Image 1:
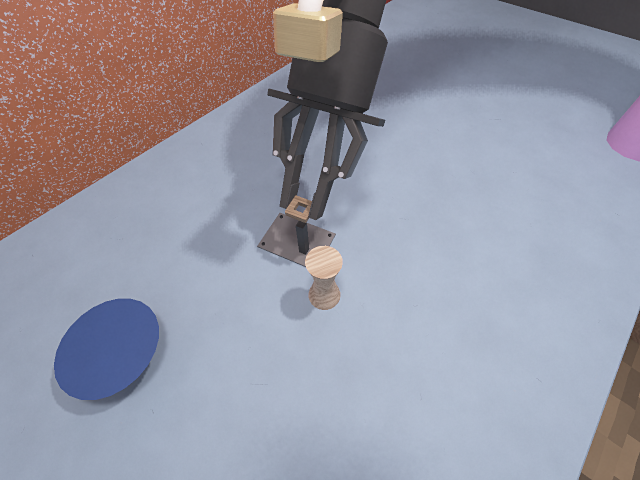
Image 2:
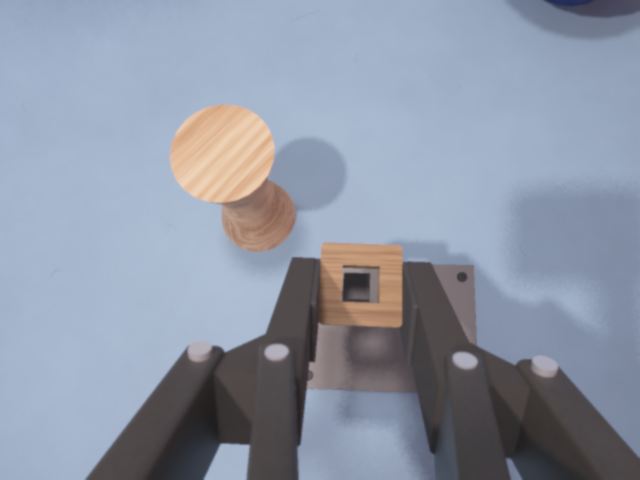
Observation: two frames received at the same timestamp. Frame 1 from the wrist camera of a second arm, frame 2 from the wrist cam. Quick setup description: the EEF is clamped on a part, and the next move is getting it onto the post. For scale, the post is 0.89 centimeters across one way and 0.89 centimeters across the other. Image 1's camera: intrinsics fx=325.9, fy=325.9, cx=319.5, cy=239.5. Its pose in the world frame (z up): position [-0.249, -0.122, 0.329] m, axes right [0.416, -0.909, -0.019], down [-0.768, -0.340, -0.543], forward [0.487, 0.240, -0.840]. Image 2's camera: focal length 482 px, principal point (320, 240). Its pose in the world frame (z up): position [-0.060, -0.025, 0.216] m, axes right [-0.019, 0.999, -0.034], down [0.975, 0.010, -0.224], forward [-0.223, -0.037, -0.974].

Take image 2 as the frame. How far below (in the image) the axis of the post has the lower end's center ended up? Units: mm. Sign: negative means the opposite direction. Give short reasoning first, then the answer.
Lower end at (359, 286), post at (356, 285)
Gap along the axis ≈ 19.2 mm
Pushed straight on, it lands at (357, 293)
Its miss has a component of 7.9 px toward the bottom of the picture
Scale that way ≈ 3.0 px/mm
Offset = 7.9 / 3.0 = 2.6 mm
So: 2.6

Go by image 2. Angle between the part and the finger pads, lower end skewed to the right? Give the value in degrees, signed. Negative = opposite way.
0
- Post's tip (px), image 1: (301, 224)
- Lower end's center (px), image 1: (300, 210)
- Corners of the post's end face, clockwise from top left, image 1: (299, 219), (306, 222), (303, 228), (295, 225)
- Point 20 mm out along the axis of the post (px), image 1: (299, 212)
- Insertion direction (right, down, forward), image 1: [0.02, 0.54, 0.84]
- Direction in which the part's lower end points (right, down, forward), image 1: [0.03, 0.55, 0.84]
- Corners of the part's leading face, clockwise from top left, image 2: (321, 246), (399, 248), (399, 328), (318, 324)
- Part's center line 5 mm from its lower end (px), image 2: (360, 283)
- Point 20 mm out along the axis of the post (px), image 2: (359, 276)
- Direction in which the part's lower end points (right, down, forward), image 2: [0.03, 0.22, 0.97]
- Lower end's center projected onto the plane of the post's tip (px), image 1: (302, 222)
